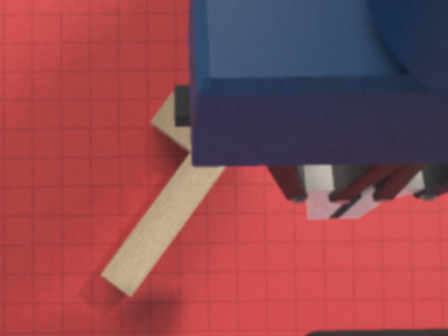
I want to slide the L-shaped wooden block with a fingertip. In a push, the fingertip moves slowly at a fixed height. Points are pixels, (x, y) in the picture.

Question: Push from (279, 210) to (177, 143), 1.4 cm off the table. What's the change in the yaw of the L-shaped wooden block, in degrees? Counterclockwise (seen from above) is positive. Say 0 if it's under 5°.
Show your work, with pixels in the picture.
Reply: In the picture, it goes mostly left.
The center of mass is at (174, 189).
The push's line passes above the center of mass.
Pushing left, above the center of mass, turns it counterclockwise.
Answer: 39
